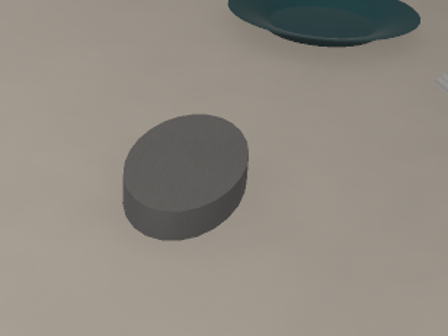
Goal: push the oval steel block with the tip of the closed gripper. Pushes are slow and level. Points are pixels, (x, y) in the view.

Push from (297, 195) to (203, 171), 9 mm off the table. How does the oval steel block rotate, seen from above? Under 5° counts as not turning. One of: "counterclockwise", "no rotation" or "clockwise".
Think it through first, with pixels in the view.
In the view, it goes mostly left.
The center of mass is at (187, 171).
The push's line passes through the center of mass.
Pushing left, through the center of mass, slides it with almost no turn.
Answer: no rotation
